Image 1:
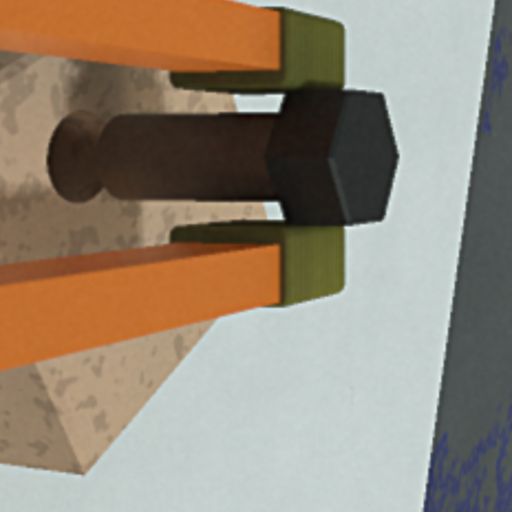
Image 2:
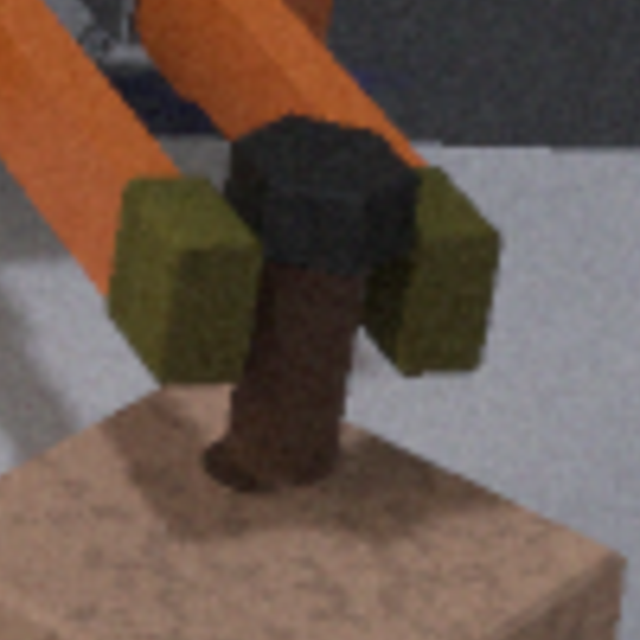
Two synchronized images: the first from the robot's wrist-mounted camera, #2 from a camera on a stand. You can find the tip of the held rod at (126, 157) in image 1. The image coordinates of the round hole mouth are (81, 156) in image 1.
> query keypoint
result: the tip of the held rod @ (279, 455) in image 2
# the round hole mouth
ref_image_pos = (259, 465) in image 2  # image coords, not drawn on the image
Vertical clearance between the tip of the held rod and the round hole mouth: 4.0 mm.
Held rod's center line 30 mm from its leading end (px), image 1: (314, 157)
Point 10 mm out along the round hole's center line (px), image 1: (142, 160)
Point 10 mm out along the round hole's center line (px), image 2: (267, 388)
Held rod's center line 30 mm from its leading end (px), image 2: (316, 220)
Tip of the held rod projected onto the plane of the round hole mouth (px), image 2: (276, 485)
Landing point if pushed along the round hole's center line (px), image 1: (102, 155)

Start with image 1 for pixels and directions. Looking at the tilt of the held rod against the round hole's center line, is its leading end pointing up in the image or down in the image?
Down

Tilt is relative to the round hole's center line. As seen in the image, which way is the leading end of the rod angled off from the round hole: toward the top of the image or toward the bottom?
bottom

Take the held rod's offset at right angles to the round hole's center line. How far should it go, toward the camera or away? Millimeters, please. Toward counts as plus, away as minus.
+4.4 mm

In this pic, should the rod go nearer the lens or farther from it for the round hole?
Nearer

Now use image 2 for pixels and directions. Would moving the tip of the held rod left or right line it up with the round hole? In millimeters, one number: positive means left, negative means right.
2.1

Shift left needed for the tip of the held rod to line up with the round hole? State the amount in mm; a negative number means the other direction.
2.1

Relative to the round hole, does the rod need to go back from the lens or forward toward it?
Back from the lens, 3.9 mm.

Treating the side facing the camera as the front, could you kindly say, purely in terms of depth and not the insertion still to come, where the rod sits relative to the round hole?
In front of it
